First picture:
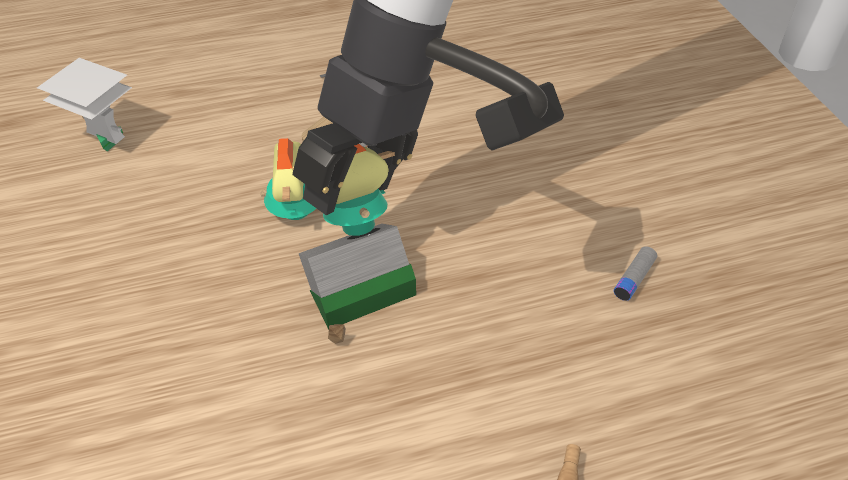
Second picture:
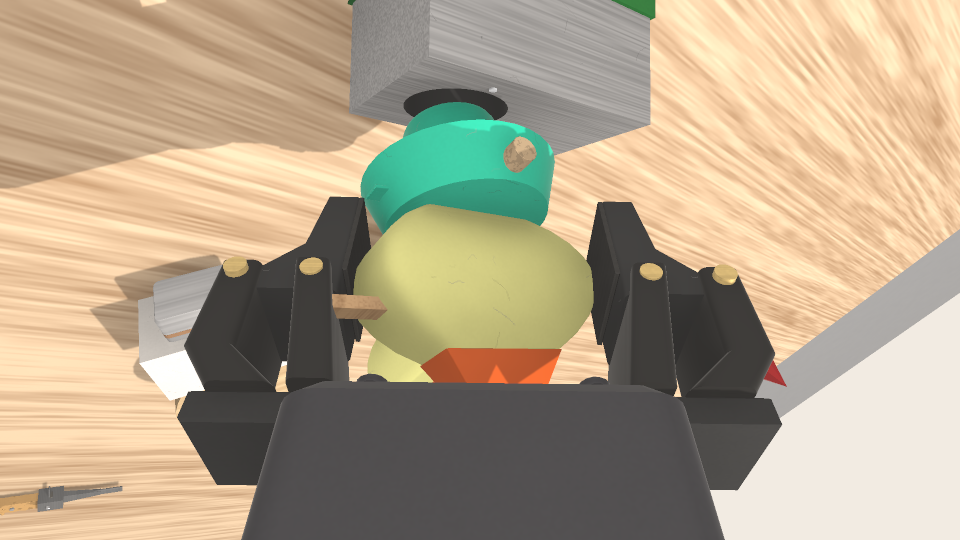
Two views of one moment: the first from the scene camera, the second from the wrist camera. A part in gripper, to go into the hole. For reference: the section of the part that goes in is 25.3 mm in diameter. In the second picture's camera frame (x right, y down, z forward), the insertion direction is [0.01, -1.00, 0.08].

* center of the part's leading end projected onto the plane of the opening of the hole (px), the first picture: (361, 233)
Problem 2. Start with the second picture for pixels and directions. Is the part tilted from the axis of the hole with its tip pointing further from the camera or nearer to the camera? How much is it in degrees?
further, 20 degrees
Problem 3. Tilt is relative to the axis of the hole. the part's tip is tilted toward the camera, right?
no
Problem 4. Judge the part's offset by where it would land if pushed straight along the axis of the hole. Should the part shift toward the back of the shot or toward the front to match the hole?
Toward the front
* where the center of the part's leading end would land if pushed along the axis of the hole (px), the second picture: (449, 114)
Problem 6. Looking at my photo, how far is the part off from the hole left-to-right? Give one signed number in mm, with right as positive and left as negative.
-2 mm
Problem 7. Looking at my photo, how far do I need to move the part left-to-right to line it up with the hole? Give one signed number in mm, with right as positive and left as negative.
+2 mm
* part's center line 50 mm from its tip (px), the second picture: (483, 305)
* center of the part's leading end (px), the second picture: (449, 132)
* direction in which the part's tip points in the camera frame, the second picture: [-0.18, -0.90, 0.40]
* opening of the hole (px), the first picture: (363, 233)
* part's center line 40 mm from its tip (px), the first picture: (349, 181)
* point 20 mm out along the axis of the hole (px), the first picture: (355, 209)
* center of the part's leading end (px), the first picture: (359, 227)
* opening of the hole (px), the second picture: (455, 108)
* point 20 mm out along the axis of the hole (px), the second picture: (454, 184)
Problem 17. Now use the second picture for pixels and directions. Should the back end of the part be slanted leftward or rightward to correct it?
It should be slanted leftward.
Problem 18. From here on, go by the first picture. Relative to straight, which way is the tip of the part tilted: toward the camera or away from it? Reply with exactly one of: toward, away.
away
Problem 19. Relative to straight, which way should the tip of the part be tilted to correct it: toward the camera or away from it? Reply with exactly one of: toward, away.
toward
